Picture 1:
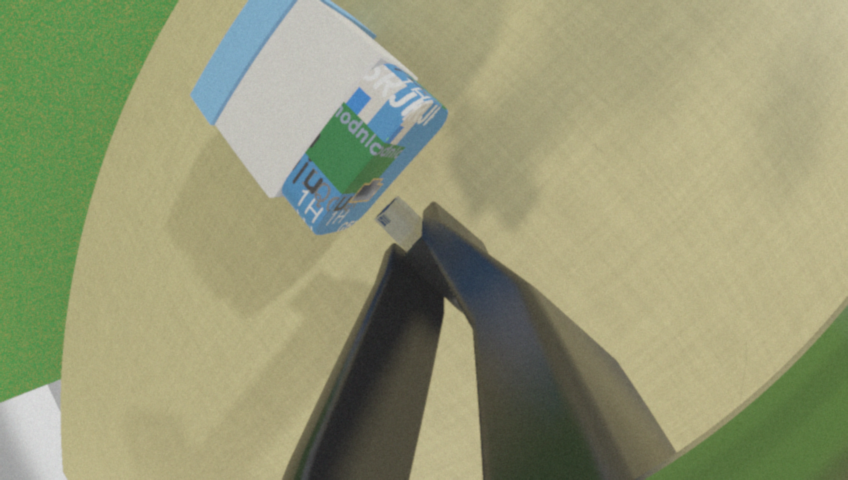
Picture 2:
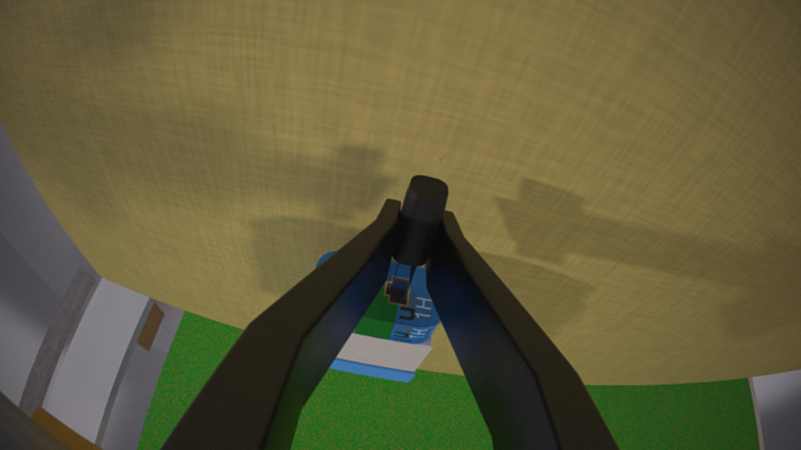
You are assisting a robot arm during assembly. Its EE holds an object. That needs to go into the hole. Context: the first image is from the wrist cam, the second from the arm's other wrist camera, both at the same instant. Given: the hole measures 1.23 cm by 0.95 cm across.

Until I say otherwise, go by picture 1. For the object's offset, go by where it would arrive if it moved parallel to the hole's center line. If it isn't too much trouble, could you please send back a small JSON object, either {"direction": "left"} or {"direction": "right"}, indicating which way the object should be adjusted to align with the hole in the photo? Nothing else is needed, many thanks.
{"direction": "left"}

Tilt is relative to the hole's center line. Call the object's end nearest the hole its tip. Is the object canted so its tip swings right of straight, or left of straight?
Left

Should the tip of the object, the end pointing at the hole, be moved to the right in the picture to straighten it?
Yes

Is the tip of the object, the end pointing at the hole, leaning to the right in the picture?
No

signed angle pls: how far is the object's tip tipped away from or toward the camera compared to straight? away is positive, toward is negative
-11°

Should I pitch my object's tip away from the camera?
Yes.

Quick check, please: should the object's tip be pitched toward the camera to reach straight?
No
